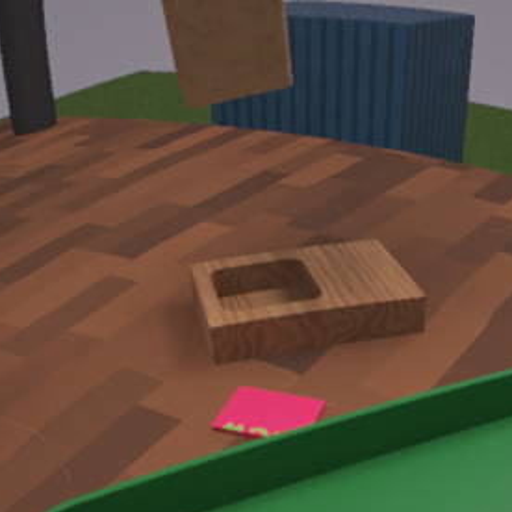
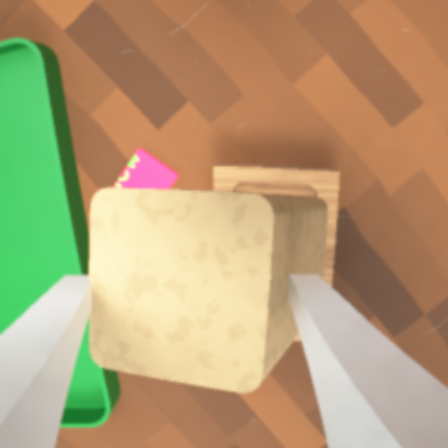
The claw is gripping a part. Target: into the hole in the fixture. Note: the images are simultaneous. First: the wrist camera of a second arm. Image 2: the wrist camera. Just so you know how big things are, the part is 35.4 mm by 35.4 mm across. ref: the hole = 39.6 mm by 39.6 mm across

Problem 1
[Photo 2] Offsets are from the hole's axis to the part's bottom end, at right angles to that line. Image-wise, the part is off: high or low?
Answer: High

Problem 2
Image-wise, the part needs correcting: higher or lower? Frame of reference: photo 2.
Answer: Lower

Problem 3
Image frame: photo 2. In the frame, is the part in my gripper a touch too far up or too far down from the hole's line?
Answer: up

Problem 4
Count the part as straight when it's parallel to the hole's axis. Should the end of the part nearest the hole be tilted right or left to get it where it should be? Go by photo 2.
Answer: left

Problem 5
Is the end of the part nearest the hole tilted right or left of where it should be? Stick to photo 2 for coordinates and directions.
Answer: right

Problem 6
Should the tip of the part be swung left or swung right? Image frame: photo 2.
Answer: It should be swung left.

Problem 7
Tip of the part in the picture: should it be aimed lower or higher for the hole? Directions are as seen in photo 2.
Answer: higher
